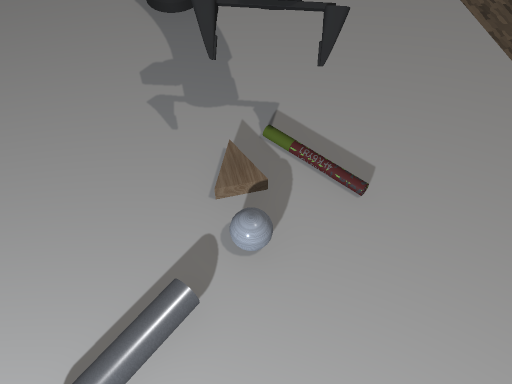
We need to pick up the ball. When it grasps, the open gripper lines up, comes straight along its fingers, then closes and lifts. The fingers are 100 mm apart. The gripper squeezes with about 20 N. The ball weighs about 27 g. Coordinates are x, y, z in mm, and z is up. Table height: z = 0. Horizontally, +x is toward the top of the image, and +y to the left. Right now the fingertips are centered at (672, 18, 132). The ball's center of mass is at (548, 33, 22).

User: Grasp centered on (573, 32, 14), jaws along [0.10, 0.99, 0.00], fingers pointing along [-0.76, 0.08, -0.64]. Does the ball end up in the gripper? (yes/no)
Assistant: no
